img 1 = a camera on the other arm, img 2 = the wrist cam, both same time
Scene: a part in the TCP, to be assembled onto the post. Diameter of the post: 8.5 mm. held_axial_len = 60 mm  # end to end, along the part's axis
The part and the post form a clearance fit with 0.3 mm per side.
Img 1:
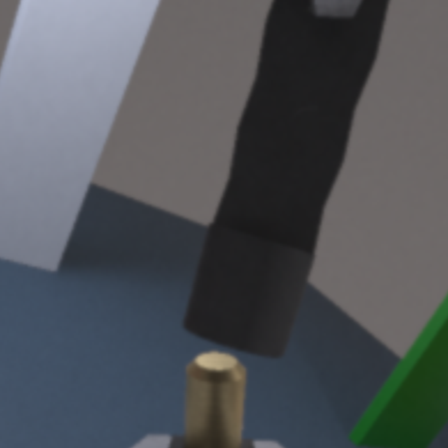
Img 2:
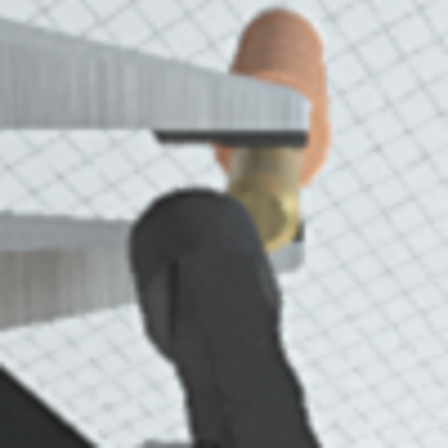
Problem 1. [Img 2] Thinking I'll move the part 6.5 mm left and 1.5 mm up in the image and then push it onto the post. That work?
No. That move goes the wrong way. Swing the part's tail end 11.8° left and 13.7° up in the image, pivoting on its leading end. Shift the part 6.5 mm right and 1.5 mm up in the image. Then push it straight on.

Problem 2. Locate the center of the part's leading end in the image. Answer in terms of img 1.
(232, 341)

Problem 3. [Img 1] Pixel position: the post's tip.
(216, 361)

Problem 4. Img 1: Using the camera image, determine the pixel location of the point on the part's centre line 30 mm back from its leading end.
(307, 83)

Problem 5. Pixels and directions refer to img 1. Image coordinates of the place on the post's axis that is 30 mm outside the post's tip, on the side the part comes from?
(229, 118)

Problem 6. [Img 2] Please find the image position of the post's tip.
(259, 217)

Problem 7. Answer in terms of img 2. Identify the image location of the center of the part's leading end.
(193, 246)

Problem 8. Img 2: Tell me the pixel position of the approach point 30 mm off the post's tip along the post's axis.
(247, 307)

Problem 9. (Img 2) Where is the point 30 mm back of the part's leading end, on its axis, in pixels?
(245, 419)

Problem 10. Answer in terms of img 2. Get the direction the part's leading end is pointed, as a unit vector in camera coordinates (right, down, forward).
[-0.24, -0.65, 0.72]

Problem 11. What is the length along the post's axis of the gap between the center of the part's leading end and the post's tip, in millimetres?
5.5 mm

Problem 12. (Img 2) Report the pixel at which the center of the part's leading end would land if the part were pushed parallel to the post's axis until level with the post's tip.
(197, 232)

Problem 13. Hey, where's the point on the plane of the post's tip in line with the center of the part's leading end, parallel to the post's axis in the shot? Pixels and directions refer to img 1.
(230, 381)

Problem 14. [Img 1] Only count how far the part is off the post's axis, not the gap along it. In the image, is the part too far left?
No
